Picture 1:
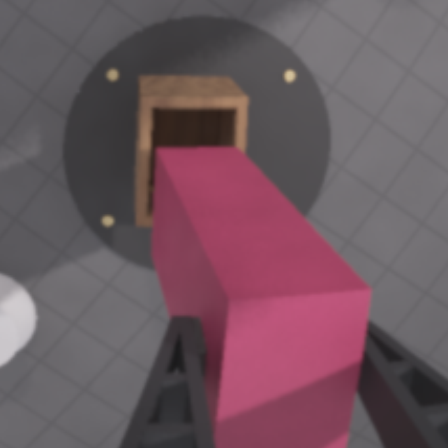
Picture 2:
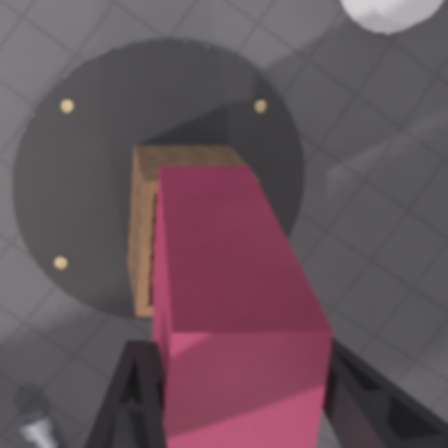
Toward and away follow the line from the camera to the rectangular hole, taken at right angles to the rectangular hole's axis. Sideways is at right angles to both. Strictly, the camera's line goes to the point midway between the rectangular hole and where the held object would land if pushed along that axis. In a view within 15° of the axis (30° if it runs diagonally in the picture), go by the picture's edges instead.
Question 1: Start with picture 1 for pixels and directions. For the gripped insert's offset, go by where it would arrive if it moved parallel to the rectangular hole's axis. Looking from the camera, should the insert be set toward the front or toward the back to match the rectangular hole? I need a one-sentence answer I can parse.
It should be set toward the front.
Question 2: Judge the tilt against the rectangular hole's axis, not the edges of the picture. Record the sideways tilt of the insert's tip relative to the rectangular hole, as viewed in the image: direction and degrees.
Left, 4°
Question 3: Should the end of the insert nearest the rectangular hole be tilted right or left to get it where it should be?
right
